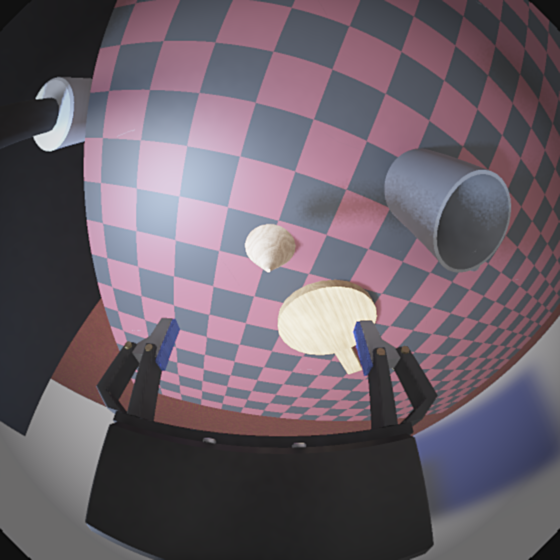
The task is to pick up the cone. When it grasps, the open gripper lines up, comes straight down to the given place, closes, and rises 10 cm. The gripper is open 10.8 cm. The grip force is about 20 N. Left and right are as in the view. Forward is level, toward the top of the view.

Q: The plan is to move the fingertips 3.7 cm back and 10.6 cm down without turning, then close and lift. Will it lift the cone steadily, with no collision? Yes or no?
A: No

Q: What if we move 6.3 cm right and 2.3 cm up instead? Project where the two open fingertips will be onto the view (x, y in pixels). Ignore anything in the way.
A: [278, 360] and [450, 346]

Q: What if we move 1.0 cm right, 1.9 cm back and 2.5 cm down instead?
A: [208, 317] and [354, 318]
